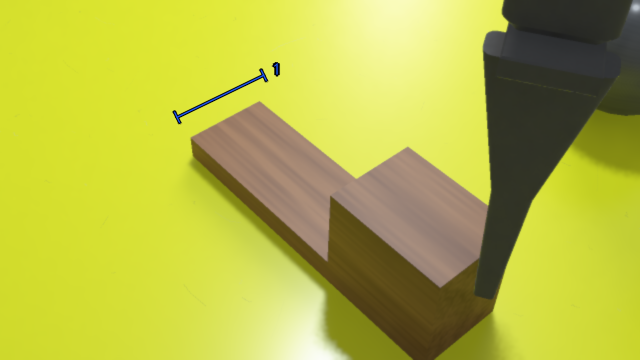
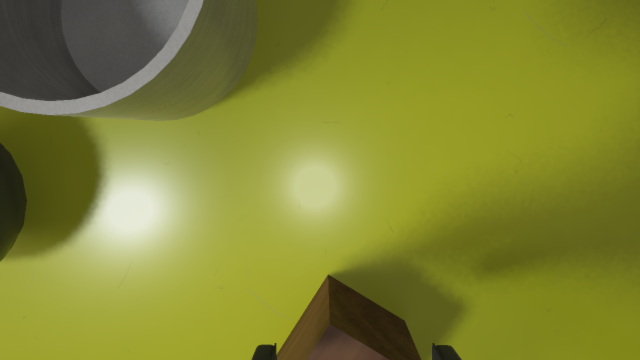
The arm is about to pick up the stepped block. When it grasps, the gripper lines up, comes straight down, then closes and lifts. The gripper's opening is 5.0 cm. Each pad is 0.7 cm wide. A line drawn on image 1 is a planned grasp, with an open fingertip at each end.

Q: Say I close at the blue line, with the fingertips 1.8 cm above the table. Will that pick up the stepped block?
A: No.
